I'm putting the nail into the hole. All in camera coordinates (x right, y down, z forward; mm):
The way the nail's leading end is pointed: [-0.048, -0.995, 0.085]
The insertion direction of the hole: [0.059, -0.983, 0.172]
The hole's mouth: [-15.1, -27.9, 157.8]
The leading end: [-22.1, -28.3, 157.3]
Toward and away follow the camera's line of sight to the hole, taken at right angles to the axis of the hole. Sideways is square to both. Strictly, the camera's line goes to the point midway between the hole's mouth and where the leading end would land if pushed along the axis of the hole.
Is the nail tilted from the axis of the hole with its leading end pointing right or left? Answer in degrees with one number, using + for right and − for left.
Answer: -7
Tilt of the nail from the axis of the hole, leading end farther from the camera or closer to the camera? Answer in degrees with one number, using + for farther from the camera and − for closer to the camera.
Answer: -4
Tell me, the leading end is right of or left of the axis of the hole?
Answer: Left
